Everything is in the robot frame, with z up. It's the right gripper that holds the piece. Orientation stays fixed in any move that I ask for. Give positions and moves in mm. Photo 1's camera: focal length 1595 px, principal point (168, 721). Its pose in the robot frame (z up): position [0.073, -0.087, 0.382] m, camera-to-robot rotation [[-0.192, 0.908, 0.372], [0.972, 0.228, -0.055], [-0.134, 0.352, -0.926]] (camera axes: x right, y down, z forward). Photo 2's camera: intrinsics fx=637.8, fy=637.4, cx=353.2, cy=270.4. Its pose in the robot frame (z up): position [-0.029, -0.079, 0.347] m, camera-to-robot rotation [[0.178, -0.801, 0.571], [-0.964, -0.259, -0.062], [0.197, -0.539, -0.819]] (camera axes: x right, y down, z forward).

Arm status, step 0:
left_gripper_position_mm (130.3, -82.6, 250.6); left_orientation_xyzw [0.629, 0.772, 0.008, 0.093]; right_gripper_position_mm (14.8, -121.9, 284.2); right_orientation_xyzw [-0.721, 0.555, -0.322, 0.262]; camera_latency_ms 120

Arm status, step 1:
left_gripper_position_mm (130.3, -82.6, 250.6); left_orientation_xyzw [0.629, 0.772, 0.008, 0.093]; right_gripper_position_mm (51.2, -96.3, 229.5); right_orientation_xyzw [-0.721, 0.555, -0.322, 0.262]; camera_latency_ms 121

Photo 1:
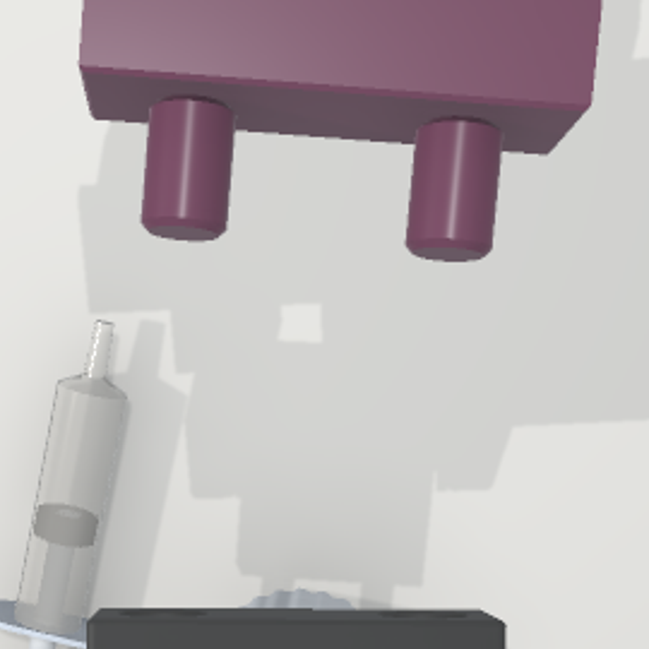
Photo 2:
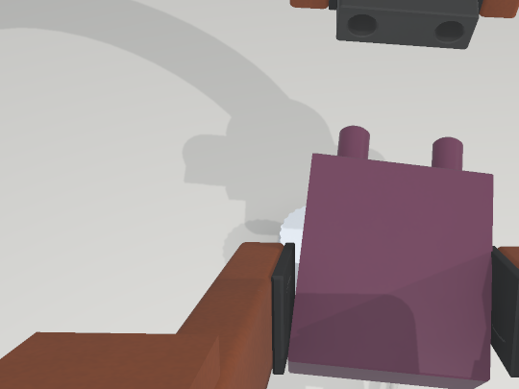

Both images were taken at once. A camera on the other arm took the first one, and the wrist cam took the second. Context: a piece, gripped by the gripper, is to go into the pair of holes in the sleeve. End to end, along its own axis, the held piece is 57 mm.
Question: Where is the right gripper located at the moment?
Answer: (51.2, -96.3, 229.5)

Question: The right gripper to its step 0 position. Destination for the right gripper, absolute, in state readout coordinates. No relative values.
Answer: (14.8, -121.9, 284.2)

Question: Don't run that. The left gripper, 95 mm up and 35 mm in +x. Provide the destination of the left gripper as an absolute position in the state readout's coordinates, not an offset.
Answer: (165.3, -82.6, 345.6)
